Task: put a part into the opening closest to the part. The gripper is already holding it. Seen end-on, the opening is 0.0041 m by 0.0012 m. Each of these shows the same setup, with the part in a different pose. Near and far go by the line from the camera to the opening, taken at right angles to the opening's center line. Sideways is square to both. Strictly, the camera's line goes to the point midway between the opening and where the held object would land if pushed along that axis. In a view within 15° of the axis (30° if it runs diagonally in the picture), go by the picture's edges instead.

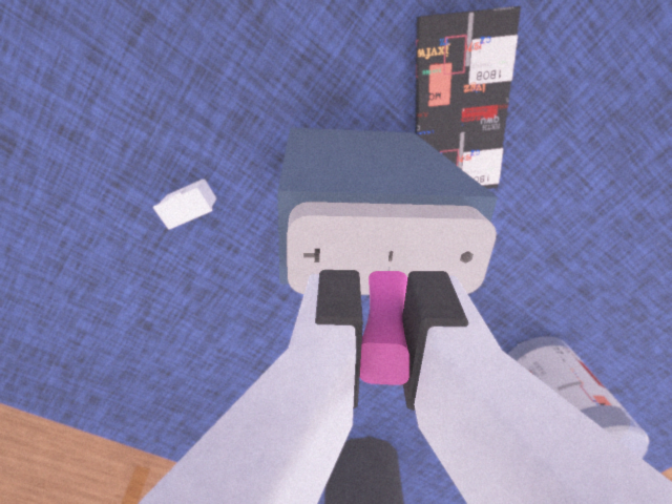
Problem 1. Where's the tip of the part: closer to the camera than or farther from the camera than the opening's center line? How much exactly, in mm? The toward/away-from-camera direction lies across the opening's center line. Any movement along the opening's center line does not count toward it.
closer, 6 mm

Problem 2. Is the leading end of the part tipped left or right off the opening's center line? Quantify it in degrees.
right, 12.1 deg

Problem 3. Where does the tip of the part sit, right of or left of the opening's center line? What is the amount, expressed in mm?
left, 2 mm

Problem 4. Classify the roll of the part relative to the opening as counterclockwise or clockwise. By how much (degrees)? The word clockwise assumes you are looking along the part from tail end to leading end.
counterclockwise, 8.5 deg

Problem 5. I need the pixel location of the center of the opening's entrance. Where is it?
(390, 256)

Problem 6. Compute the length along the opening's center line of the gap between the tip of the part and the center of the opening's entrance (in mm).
17 mm

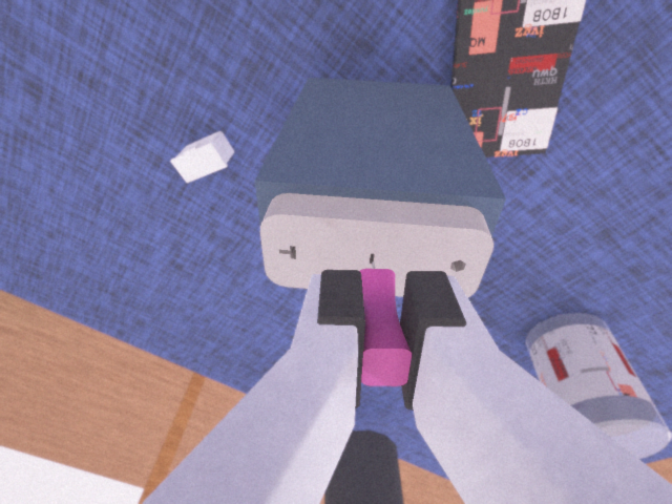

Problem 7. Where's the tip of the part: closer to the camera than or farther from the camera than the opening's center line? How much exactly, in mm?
closer, 4 mm

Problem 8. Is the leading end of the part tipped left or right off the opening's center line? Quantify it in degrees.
left, 4.6 deg

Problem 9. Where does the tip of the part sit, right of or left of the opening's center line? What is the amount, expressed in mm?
0 mm

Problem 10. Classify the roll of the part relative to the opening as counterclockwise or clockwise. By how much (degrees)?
counterclockwise, 1.8 deg

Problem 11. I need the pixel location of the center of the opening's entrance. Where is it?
(371, 259)

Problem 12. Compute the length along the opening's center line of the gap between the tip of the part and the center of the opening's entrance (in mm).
8 mm

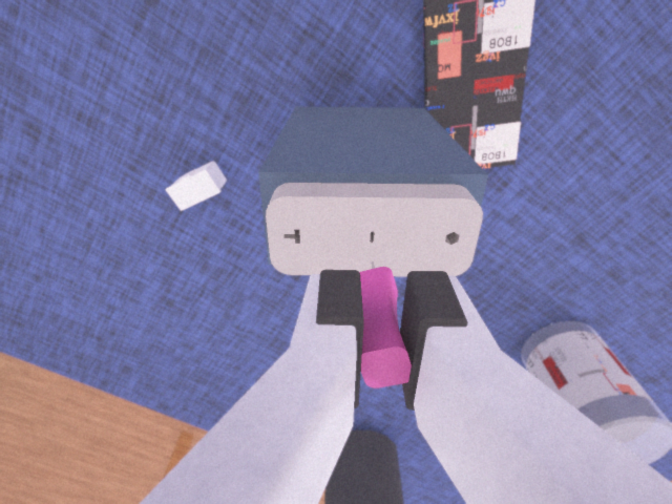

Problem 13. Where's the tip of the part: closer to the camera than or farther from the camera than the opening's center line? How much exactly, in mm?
closer, 1 mm

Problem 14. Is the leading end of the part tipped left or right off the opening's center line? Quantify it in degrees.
right, 0.4 deg

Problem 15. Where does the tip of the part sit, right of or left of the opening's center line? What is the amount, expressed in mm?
left, 1 mm

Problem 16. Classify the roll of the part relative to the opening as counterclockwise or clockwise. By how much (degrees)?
counterclockwise, 17.4 deg

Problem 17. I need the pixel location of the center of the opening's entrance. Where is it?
(372, 237)

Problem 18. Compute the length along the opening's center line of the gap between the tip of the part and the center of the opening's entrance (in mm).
18 mm

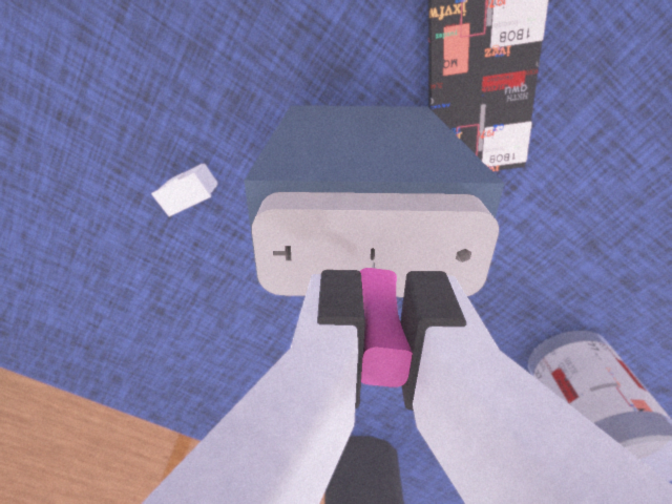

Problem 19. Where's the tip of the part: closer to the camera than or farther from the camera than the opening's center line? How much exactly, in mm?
farther, 2 mm

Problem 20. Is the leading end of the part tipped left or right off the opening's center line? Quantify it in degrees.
left, 0.1 deg

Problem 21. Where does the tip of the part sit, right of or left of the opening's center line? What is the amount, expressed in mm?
0 mm

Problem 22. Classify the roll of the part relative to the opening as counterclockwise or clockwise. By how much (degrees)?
clockwise, 7.6 deg

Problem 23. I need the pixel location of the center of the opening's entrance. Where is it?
(372, 254)

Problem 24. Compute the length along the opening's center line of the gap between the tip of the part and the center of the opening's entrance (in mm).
3 mm

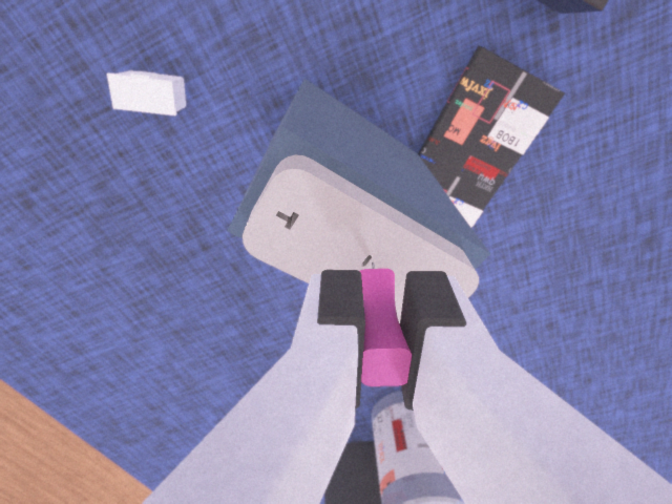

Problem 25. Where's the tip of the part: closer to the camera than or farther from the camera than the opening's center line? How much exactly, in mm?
farther, 1 mm

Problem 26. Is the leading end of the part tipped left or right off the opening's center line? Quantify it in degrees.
right, 2.2 deg

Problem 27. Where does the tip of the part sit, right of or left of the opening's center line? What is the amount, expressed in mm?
right, 1 mm

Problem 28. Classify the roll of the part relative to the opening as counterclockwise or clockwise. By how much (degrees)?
counterclockwise, 35.1 deg

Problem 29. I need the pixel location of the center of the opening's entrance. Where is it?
(366, 261)

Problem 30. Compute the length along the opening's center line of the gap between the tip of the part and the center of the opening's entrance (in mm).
2 mm

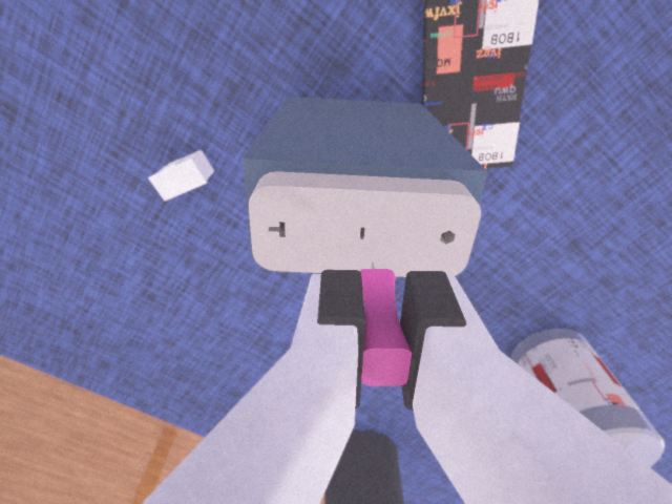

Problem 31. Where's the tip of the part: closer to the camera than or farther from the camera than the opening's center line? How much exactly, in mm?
farther, 5 mm

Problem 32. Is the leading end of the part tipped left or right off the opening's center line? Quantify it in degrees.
left, 0.1 deg

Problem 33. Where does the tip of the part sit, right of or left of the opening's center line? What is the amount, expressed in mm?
right, 2 mm

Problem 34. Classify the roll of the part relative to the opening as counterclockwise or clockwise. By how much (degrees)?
counterclockwise, 2.4 deg

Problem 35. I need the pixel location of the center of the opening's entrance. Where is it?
(362, 233)

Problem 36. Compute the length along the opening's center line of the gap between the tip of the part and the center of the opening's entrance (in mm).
11 mm

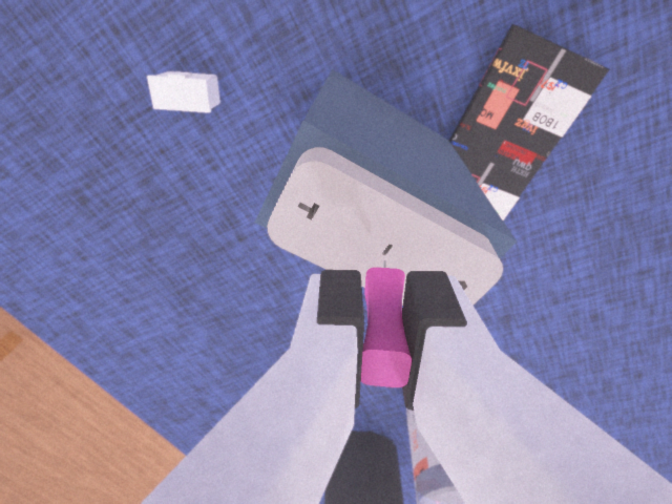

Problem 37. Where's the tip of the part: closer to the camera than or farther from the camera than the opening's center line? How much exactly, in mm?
farther, 2 mm

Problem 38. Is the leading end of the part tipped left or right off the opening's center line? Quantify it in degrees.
right, 2.9 deg

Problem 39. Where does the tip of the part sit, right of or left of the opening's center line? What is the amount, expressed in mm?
left, 1 mm

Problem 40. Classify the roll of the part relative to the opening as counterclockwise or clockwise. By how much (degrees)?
counterclockwise, 28.2 deg

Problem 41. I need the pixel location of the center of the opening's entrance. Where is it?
(387, 249)

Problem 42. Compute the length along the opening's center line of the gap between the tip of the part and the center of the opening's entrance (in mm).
5 mm

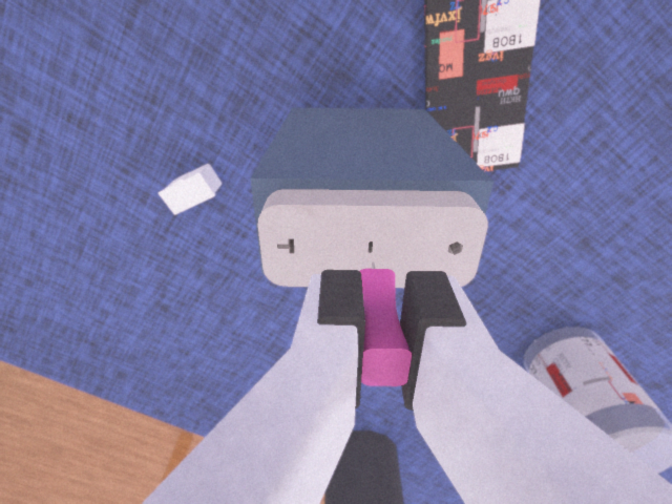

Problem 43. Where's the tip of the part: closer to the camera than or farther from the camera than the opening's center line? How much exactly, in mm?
0 mm

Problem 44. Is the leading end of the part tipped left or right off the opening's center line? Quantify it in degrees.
0.0 deg

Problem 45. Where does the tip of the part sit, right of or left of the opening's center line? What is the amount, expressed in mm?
0 mm

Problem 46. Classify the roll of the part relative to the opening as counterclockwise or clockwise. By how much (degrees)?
0.0 deg

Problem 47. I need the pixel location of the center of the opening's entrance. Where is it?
(370, 247)

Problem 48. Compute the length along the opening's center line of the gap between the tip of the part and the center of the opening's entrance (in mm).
10 mm
